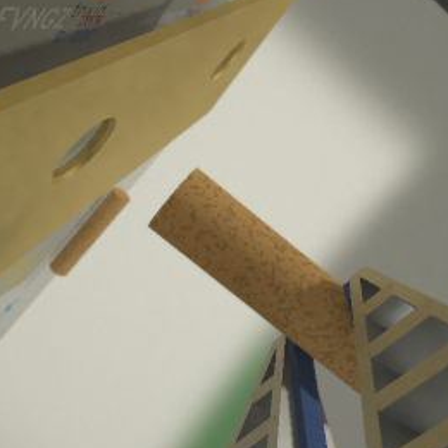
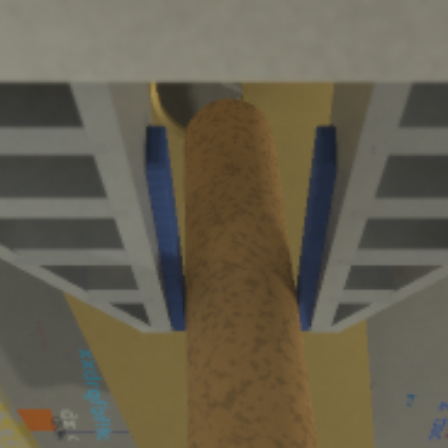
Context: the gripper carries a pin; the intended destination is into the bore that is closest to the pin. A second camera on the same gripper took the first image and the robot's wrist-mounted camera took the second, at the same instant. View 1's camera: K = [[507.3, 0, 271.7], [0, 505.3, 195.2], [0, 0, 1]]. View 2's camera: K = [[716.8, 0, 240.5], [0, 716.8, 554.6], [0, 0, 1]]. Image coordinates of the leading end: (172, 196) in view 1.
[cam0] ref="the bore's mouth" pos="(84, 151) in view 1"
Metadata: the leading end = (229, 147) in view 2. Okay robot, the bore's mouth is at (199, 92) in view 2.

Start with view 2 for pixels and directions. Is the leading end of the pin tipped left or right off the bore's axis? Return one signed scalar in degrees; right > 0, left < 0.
-2

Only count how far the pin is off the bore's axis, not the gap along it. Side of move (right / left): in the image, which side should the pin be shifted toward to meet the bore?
Left

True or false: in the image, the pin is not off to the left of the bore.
True

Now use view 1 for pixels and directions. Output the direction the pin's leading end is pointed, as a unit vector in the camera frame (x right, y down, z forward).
[-0.77, -0.63, -0.08]

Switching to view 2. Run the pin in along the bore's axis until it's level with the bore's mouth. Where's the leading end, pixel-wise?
(228, 92)

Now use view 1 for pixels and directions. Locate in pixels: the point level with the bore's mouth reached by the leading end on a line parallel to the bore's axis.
(98, 132)

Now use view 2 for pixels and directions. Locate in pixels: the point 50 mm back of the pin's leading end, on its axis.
(246, 379)

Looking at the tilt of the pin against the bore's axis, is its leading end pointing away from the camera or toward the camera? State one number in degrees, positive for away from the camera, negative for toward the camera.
-1

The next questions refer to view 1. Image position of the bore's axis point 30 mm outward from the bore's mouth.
(209, 258)

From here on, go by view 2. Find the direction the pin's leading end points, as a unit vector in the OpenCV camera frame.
[-0.05, -0.84, 0.54]

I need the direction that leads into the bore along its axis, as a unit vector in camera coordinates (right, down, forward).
[-0.02, -0.83, 0.55]

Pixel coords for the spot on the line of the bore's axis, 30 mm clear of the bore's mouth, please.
(196, 192)

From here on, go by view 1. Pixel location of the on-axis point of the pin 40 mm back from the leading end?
(340, 331)

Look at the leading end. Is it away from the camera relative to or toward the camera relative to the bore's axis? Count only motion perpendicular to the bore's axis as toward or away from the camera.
Toward

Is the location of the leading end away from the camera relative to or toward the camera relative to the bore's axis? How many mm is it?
Toward, 2.4 mm
